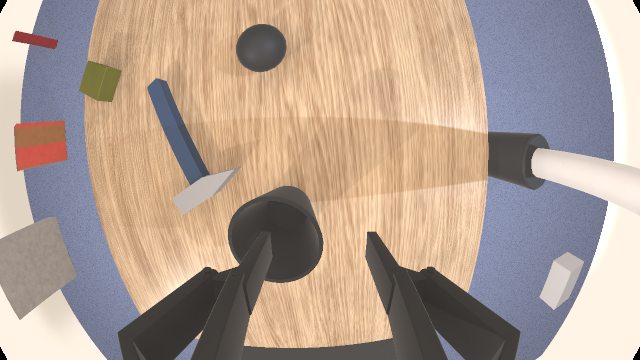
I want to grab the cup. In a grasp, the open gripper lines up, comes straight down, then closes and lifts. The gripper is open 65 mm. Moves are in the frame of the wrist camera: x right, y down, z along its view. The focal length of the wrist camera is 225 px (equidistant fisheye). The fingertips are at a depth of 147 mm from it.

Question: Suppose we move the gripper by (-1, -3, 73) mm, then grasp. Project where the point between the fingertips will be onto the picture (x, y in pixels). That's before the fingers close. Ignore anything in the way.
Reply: (318, 221)

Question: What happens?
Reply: It's held firmly, and lifts cleanly.
